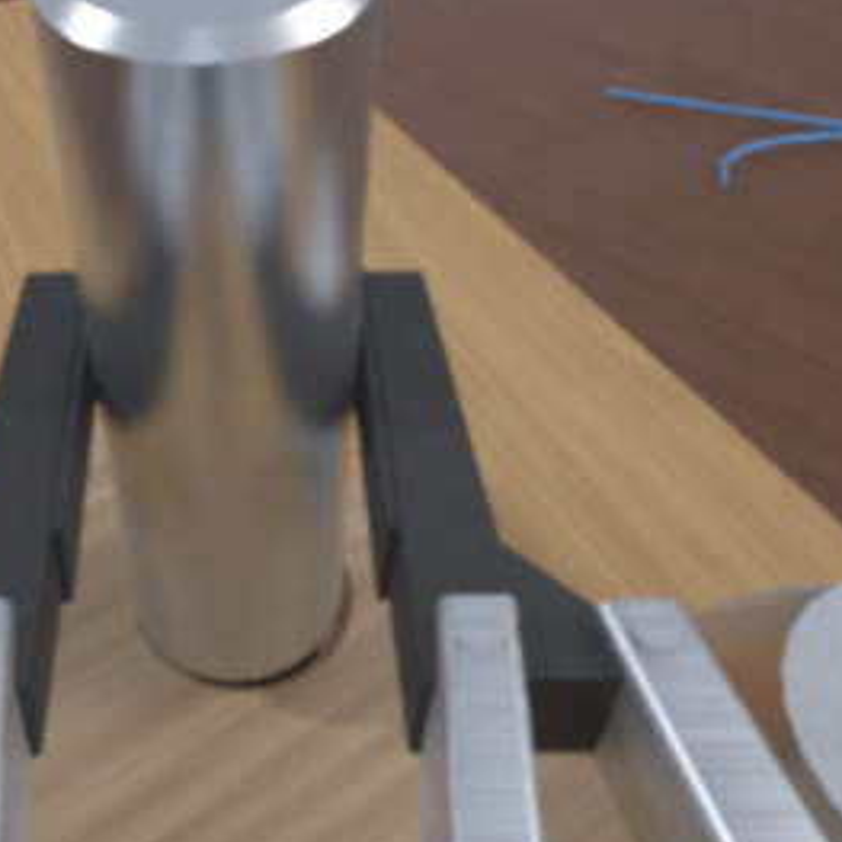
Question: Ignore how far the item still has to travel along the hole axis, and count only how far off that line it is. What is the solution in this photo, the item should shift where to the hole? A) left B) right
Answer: B
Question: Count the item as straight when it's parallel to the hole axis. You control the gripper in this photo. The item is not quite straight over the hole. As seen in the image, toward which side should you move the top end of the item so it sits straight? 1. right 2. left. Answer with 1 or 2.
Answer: 1
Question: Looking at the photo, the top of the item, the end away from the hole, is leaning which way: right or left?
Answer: left
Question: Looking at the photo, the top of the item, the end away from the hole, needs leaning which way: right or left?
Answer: right
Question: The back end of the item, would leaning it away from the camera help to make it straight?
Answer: Yes
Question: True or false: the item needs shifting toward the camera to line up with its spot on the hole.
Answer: False
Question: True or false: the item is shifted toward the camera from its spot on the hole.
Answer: True
